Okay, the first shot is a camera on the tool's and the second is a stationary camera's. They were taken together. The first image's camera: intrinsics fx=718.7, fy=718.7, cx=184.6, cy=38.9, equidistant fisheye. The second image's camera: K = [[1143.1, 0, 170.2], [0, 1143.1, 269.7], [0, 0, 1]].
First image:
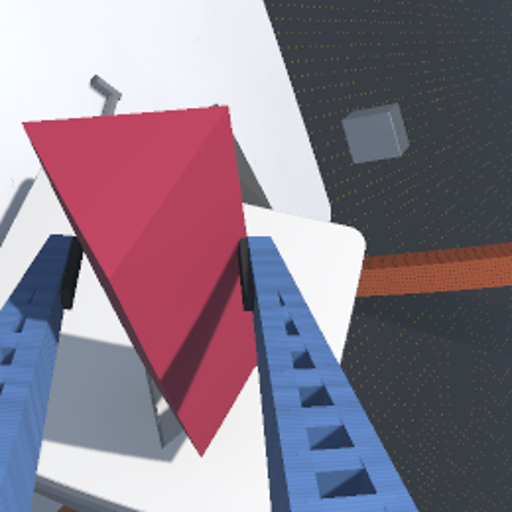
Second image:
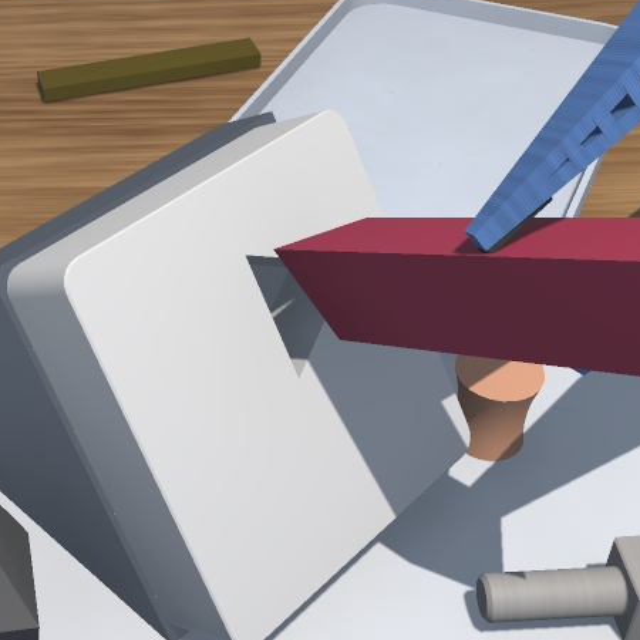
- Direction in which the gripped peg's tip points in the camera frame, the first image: [0.14, 0.72, 0.68]
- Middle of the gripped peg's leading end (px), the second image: (327, 269)
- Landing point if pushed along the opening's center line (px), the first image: (202, 399)
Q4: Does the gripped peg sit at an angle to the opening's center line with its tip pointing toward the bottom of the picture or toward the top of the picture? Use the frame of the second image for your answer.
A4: Up
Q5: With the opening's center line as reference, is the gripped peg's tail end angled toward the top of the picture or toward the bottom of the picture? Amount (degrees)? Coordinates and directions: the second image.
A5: 5.1° down
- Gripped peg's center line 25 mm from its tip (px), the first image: (187, 353)
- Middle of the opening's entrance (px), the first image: (186, 380)
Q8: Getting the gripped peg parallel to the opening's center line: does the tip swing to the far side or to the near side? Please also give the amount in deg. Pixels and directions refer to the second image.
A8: 1.1° to the far side
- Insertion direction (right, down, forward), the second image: [-0.57, 0.05, 0.82]
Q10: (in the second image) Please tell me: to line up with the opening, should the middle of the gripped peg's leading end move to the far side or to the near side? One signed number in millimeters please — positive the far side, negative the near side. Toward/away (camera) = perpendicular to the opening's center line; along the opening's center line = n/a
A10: -1
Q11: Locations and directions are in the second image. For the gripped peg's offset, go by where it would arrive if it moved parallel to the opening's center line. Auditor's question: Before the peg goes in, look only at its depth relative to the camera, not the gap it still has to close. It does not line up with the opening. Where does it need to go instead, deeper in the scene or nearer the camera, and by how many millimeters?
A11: Nearer the camera, 1 mm
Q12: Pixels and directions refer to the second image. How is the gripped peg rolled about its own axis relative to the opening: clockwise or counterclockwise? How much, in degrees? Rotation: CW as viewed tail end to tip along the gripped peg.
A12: 18.0° counterclockwise
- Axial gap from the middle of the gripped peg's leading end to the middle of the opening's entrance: 10 mm
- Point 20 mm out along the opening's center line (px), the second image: (355, 296)
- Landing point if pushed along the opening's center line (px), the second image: (300, 271)
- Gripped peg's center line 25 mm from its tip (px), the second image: (404, 273)
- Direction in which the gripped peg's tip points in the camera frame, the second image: [-0.58, -0.04, 0.81]
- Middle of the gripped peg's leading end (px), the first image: (201, 389)
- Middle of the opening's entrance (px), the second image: (299, 298)
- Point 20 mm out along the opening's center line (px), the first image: (181, 356)
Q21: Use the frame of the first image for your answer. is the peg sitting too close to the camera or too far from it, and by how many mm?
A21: too close to the camera, 6 mm
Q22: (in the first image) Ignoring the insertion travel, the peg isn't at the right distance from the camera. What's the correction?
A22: Move it farther from the camera.
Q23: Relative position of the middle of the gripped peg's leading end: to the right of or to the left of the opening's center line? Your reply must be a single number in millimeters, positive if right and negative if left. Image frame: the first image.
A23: +3
